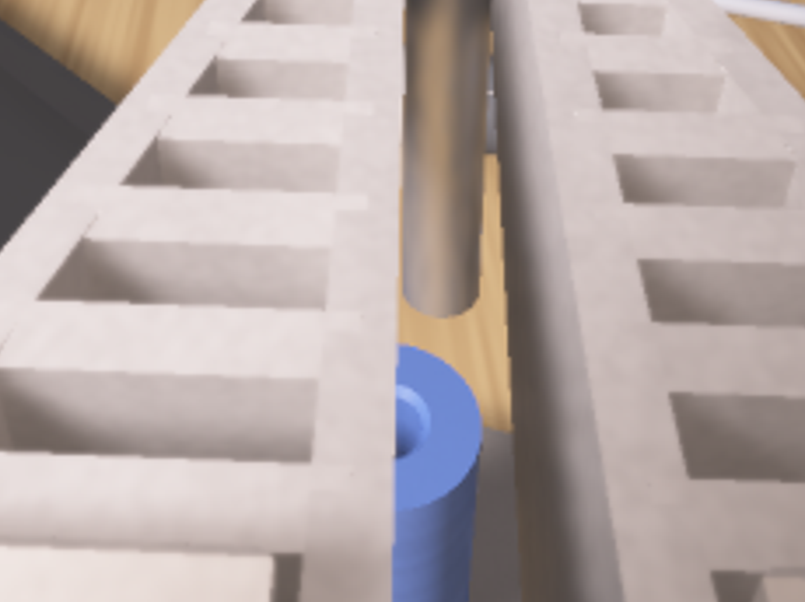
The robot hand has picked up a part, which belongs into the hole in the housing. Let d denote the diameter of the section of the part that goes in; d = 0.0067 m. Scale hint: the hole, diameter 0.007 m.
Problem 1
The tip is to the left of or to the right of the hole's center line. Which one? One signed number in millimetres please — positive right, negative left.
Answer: 4.4
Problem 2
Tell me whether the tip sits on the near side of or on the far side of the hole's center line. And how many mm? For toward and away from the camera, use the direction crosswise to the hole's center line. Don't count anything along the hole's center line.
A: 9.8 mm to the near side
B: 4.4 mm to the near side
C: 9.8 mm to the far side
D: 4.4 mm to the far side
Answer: B
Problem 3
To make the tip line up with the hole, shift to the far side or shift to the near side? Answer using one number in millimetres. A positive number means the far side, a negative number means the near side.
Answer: 4.4
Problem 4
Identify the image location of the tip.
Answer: (440, 287)
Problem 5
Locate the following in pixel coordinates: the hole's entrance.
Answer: (387, 420)
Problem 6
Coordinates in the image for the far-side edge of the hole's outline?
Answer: (389, 390)
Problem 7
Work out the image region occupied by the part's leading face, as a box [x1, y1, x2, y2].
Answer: [402, 259, 479, 317]
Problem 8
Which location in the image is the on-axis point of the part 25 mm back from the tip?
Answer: (446, 40)
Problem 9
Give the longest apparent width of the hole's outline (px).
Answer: 71 px
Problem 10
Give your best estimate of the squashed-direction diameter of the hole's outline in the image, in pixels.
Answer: 63 px
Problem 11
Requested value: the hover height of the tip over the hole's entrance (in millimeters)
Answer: 22.4 mm
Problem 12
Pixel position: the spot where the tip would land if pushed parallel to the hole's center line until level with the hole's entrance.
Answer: (430, 464)
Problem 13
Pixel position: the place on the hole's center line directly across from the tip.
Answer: (392, 246)
